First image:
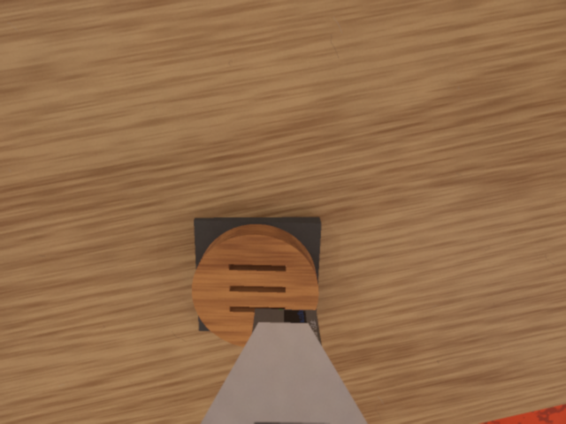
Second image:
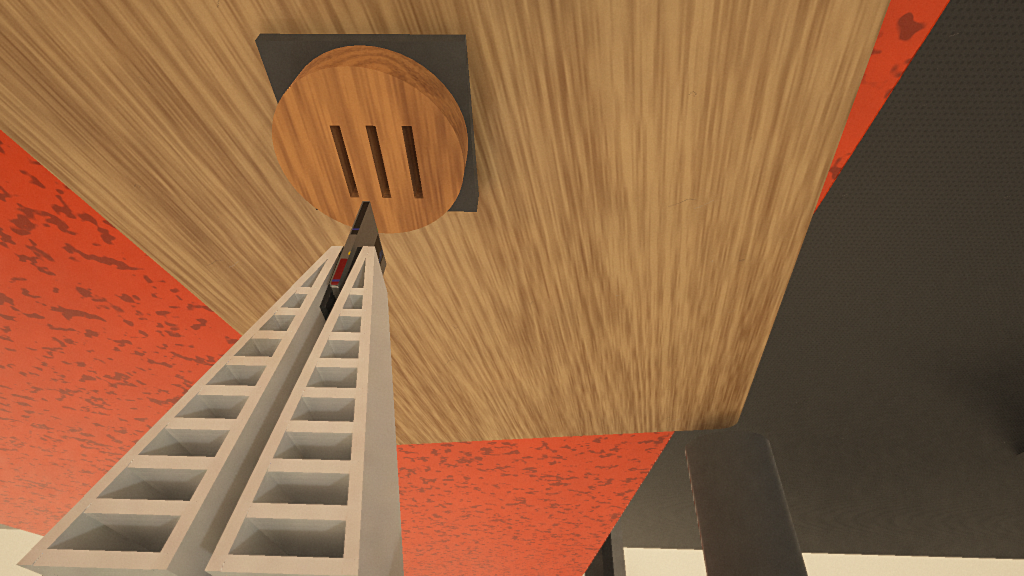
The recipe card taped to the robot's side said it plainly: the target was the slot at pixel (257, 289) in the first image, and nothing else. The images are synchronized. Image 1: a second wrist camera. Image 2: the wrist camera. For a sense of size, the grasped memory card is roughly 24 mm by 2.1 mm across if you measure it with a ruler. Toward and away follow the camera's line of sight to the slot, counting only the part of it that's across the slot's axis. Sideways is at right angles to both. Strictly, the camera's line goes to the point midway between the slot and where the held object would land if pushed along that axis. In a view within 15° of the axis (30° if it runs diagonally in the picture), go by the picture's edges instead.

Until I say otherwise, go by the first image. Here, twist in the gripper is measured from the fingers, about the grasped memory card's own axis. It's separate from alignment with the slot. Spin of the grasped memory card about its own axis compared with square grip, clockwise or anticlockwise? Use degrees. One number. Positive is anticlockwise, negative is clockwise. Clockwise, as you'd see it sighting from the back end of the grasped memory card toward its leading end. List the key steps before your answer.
Across its leading end, its midline runs from (255, 310) to (316, 311)
Square in the fingers, that would run from (255, 310) to (316, 311)
So it's rolled about 0°
Answer: 0

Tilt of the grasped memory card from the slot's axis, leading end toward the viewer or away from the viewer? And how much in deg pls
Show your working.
Leading end at (285, 311)
10 mm back along its center line: (285, 326)
If it were straight, that would be at (285, 326)
The difference has a component of 0.1 px away from the viewer
At about 2.36 px/mm, that's 0.1 / 2.36 = 0.0 mm
Its back end leans asin(0.0 / 10) = 0° that way
Answer: 0 degrees

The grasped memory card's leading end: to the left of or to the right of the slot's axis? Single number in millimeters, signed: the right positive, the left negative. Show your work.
Leading end at (285, 311), slot at (257, 289)
Gap along the axis ≈ 17.7 mm
Pushed straight in, it lands at (285, 289)
Its miss has a component of 27.9 px to the right
Scale that way ≈ 2.28 px/mm
Offset = 27.9 / 2.28 = 12.2 mm
Answer: 12.2

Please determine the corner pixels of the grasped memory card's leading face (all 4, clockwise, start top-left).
(255, 308), (316, 309), (315, 314), (255, 313)

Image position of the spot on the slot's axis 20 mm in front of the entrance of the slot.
(253, 314)

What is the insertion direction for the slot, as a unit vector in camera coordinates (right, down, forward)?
[0.00, -0.29, 0.96]

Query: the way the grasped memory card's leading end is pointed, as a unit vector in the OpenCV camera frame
[0.00, -0.29, 0.96]

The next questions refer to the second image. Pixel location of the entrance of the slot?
(379, 164)

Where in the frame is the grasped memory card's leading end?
(375, 233)

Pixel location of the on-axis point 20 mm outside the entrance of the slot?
(363, 204)

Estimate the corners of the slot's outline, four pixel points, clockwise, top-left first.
(365, 125), (375, 125), (391, 198), (382, 197)

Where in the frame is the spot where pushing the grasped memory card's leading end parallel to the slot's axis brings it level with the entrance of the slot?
(387, 197)

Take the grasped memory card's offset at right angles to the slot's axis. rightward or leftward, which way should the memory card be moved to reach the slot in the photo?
leftward

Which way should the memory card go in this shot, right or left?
It should go left.
